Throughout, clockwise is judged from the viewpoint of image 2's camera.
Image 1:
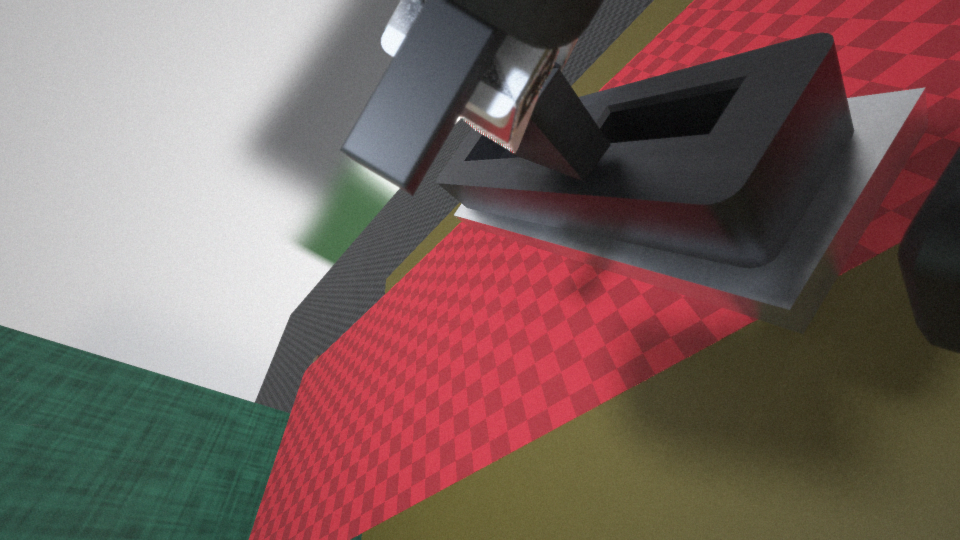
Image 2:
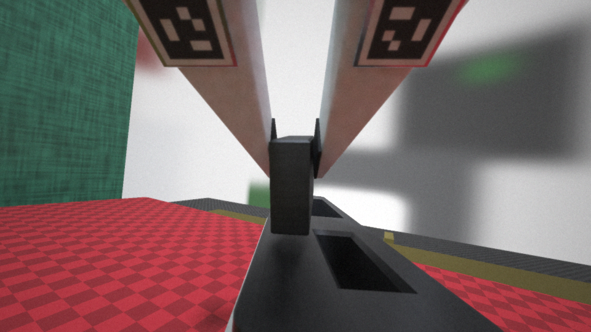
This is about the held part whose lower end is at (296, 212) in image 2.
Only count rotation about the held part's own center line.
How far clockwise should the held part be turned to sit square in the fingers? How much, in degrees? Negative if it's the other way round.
-7
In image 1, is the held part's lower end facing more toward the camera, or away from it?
Away
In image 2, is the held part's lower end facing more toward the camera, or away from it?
Away
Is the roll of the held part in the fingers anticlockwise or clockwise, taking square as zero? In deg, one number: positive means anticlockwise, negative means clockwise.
-7
